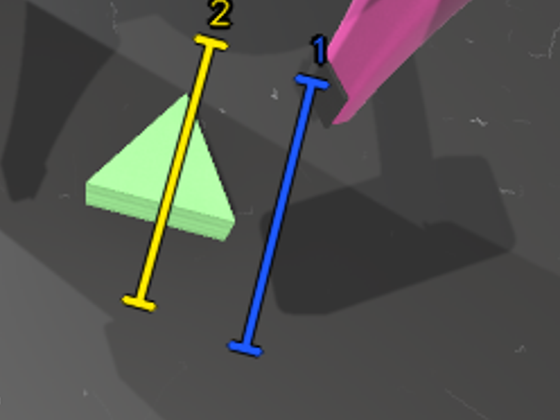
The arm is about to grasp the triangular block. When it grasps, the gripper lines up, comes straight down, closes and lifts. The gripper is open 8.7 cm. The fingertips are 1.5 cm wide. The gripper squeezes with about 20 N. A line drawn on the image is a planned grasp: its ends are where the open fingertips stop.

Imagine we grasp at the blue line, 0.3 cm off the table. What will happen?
The fingers miss it, and close on air.
